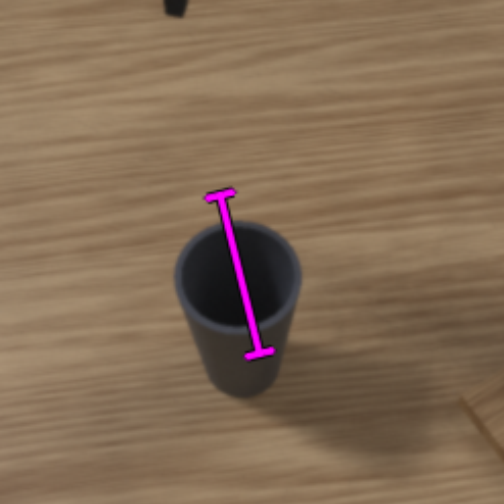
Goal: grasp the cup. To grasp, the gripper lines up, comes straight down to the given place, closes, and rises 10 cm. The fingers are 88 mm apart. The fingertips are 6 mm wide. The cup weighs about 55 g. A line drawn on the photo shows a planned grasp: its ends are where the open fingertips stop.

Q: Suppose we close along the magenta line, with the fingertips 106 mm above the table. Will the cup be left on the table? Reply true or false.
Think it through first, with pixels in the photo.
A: Open fingertips: [220, 195] and [259, 353]
Way in: clear.
Between the pads: nothing. They close 2 mm short of it.
Answer: true
